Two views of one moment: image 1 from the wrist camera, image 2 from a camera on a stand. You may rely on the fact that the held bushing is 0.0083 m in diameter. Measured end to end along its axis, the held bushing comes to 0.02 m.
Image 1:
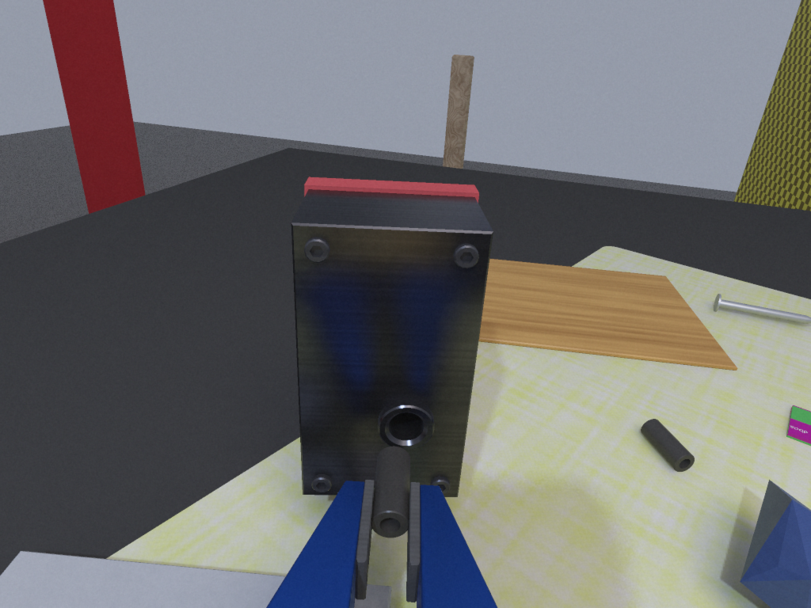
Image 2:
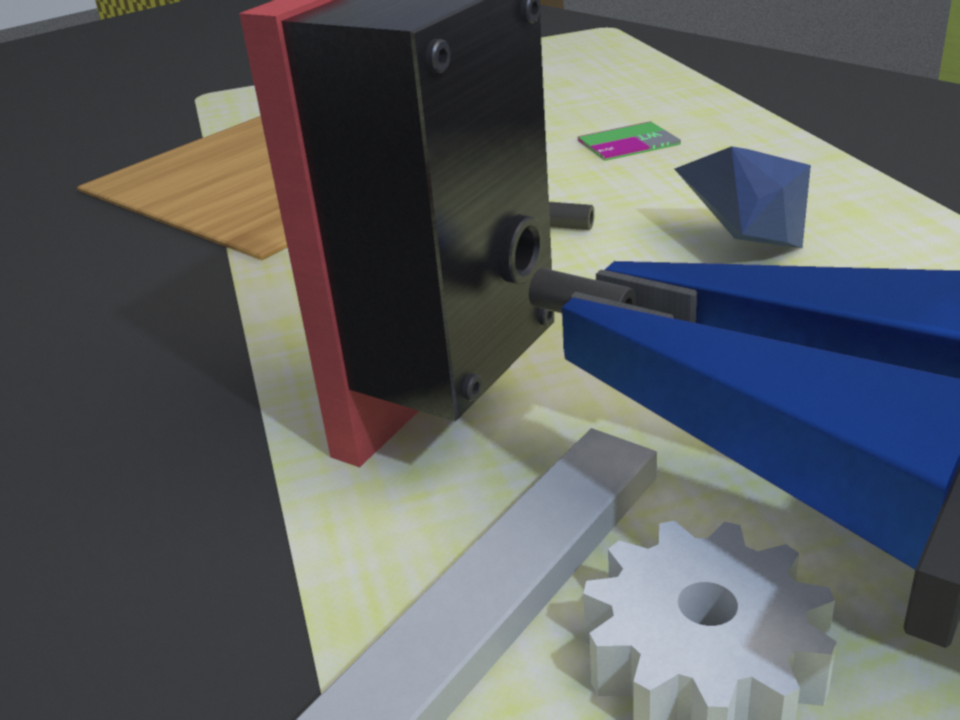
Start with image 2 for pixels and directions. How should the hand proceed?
Tilt the held bushing's back end 2.5° away from the camera, pivoting on its tip. Move the held bushing 6.9 mm up in the image and 0.8 mm towards the camera. Then guide it straight in.
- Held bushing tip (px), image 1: (393, 459)
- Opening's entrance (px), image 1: (406, 429)
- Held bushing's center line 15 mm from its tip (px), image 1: (391, 506)
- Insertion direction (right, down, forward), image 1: [-0.03, -0.44, 0.90]
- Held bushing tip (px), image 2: (539, 287)
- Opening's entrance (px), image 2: (527, 250)
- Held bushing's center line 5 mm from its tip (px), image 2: (560, 292)
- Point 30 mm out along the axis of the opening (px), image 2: (664, 277)
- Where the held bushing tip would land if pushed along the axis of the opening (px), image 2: (522, 283)
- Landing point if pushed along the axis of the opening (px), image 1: (393, 448)
